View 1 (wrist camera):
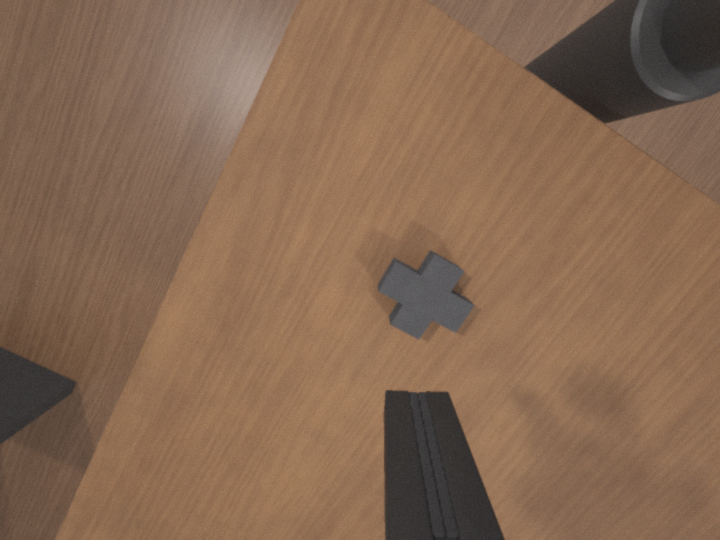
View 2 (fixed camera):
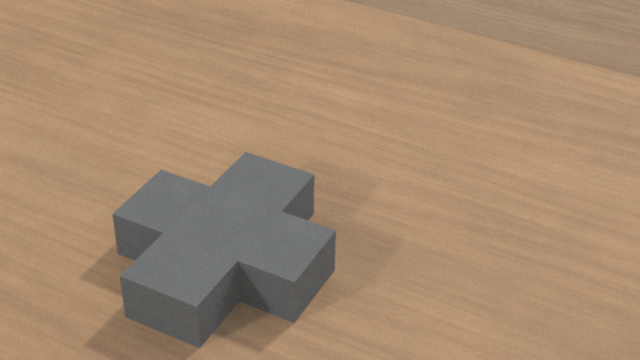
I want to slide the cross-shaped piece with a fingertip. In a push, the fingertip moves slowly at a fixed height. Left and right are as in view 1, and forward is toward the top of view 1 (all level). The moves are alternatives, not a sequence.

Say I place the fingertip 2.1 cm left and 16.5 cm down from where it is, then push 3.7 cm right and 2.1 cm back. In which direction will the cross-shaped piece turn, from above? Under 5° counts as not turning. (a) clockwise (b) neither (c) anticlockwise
c

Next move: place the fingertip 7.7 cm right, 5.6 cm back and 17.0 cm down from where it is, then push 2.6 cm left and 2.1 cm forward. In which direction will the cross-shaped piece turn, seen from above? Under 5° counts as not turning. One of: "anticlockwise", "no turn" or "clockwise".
no turn

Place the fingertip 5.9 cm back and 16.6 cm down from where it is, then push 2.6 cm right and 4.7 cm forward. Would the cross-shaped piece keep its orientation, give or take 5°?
No

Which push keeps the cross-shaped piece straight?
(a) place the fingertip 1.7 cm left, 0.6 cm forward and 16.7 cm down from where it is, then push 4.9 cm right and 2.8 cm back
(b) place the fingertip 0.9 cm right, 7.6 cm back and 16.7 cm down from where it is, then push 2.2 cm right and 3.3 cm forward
(a)

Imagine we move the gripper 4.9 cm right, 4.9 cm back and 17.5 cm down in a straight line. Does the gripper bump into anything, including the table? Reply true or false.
true

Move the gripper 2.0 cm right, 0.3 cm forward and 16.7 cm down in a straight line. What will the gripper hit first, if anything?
The cross-shaped piece
